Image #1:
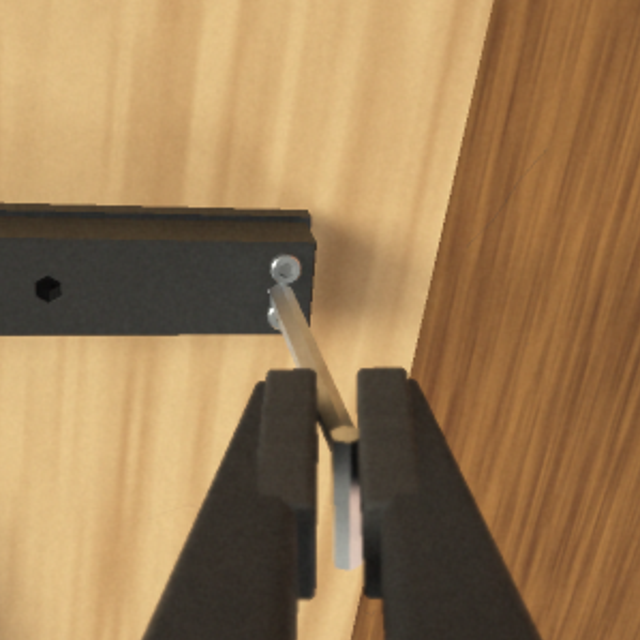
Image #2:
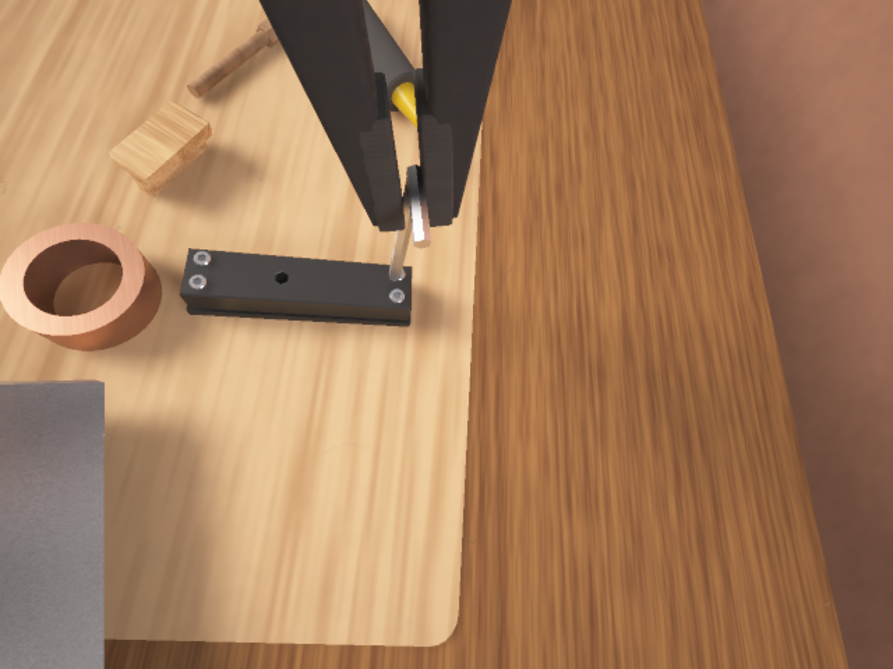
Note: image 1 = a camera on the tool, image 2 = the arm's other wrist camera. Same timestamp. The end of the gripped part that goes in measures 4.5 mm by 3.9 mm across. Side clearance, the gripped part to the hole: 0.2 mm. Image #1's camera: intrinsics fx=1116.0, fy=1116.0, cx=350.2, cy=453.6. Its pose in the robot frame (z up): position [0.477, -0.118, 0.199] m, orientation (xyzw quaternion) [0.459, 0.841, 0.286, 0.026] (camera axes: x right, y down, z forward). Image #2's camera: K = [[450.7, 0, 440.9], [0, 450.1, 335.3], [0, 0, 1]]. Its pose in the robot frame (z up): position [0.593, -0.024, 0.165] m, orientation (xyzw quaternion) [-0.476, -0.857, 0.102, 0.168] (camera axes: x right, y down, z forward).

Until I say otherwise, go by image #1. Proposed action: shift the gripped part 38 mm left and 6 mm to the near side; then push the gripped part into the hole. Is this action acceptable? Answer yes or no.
No. Roll the gripped part 6 degrees clockwise, as seen from its rear end. Then make that move, and guide it straight in.
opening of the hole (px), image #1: (48, 289)
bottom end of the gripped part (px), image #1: (279, 293)
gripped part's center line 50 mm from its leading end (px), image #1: (340, 434)
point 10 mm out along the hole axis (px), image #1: (48, 313)
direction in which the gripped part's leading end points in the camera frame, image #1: [-0.22, -0.50, 0.84]
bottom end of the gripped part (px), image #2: (394, 276)
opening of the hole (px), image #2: (281, 277)
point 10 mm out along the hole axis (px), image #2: (277, 263)
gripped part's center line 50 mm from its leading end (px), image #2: (413, 187)
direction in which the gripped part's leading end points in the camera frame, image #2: [-0.19, 0.33, 0.92]
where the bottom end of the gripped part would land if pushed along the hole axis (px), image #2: (393, 282)
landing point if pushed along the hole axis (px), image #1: (275, 283)
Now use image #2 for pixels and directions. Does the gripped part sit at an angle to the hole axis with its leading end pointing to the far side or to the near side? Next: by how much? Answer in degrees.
0 degrees
